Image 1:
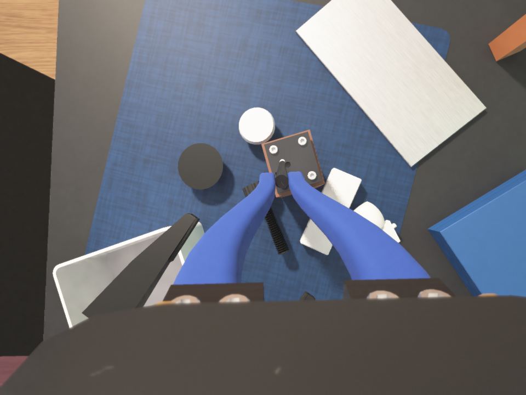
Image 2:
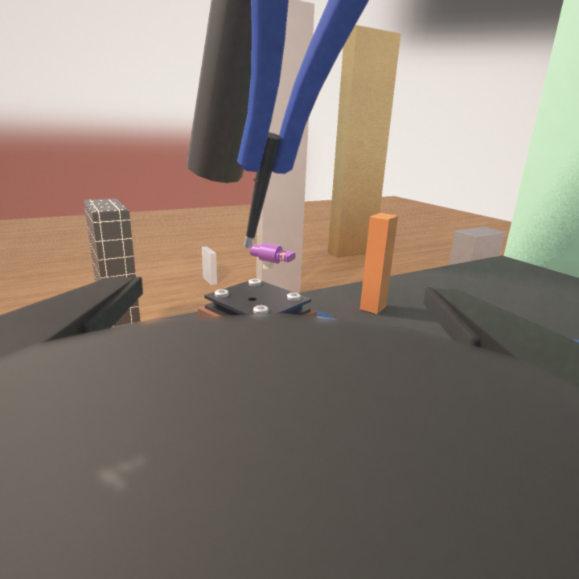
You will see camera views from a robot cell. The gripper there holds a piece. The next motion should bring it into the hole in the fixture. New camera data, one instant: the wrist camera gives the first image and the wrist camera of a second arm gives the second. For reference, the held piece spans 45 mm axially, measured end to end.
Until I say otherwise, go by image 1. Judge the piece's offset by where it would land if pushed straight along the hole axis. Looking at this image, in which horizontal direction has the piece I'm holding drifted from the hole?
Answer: To the left.

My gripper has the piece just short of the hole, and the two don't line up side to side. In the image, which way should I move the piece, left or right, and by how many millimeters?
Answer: Right, 3 mm

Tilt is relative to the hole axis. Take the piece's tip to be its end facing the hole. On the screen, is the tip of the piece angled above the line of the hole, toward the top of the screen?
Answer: Yes

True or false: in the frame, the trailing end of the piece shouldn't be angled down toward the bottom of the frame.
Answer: True

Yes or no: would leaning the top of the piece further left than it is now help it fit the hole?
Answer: yes
